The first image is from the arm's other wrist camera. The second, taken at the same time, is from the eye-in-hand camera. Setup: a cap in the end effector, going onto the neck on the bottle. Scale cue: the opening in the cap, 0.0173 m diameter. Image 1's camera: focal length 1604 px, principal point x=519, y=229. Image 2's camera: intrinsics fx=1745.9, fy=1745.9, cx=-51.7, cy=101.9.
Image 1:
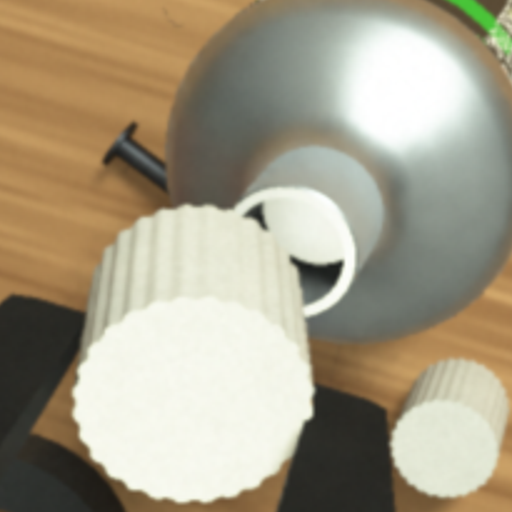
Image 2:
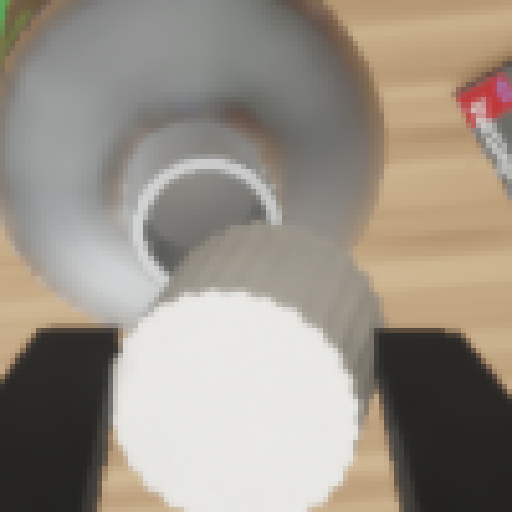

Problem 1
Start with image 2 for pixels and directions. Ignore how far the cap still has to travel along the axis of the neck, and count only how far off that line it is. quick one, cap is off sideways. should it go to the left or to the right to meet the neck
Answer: to the left
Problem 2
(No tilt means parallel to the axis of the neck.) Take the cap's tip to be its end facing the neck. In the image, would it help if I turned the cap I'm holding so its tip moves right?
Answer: No
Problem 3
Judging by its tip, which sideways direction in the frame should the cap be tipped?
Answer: Left
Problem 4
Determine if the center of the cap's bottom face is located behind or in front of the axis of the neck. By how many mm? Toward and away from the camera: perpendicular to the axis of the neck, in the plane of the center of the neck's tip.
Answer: Behind, 3.4 mm
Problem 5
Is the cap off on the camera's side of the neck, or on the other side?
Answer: the other side
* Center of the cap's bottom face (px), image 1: x=196, y=301
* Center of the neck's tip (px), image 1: x=287, y=253
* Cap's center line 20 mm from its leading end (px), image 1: x=194, y=398
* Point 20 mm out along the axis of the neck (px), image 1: x=242, y=316
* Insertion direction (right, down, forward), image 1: [0.10, -0.32, 0.94]
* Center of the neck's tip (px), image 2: x=206, y=229
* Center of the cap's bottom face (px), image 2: x=273, y=328
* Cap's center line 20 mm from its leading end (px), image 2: x=232, y=407
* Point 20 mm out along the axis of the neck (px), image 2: x=223, y=288
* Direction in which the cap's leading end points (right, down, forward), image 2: [0.34, -0.22, 0.91]
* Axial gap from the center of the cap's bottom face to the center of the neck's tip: 25.2 mm
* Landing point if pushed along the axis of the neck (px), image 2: x=245, y=249
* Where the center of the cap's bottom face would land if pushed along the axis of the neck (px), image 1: x=259, y=223
